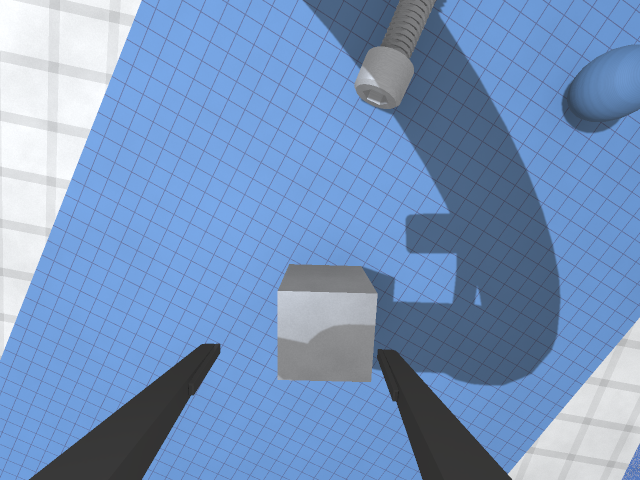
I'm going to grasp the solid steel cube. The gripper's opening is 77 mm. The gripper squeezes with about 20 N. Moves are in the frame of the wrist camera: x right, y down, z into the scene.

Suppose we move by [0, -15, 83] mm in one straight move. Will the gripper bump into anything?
Yes.

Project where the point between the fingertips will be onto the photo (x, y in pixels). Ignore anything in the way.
[307, 288]

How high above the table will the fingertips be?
-11 mm

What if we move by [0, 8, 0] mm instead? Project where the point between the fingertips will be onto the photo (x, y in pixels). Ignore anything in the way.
[299, 366]

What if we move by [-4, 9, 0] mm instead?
[290, 369]

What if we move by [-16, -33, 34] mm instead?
[278, 274]
